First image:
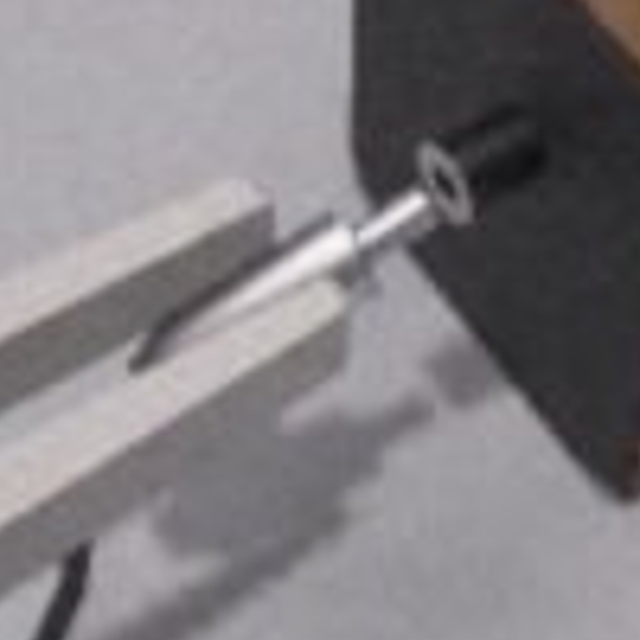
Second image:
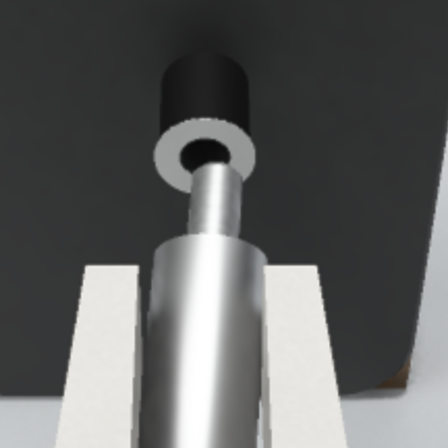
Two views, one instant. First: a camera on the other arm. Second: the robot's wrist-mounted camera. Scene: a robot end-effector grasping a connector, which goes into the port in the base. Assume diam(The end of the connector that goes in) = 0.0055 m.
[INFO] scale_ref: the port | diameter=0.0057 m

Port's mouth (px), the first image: [444, 184]
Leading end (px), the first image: [432, 200]
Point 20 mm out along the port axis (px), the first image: [308, 260]
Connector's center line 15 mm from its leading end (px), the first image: [328, 267]
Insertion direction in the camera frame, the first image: [0.83, -0.47, 0.31]
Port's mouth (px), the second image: [205, 157]
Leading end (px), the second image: [217, 171]
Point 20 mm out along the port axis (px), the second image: [205, 289]
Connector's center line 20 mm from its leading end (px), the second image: [204, 338]
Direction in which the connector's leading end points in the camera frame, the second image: [0.07, -0.91, 0.40]
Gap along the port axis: 3 mm
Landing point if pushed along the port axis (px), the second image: [217, 153]
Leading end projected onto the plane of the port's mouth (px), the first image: [451, 189]

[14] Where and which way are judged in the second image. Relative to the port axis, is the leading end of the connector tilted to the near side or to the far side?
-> Near side

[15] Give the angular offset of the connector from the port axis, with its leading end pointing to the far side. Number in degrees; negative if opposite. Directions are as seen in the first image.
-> -17

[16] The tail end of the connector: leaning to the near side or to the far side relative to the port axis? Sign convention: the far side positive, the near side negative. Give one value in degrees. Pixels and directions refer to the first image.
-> 17

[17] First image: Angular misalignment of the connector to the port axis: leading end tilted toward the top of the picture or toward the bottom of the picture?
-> Up

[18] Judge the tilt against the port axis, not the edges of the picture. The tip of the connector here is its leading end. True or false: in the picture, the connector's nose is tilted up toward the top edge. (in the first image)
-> True

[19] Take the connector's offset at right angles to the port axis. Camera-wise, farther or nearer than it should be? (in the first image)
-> Nearer

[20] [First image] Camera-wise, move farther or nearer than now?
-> Farther
